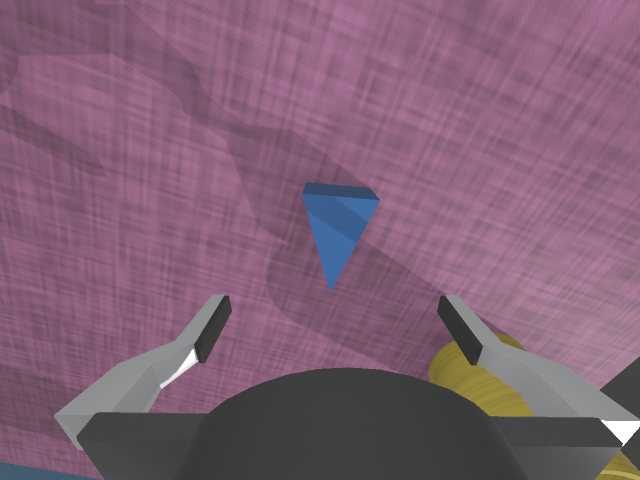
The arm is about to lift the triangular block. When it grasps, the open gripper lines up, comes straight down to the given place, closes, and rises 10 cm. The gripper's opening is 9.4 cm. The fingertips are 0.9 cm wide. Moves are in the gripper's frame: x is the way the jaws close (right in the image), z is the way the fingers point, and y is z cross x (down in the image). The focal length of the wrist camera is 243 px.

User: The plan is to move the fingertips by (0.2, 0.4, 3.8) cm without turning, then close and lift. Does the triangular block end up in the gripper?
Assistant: Yes.

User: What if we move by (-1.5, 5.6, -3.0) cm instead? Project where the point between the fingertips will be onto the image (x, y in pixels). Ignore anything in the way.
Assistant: (299, 452)

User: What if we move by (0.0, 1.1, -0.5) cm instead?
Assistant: (333, 329)
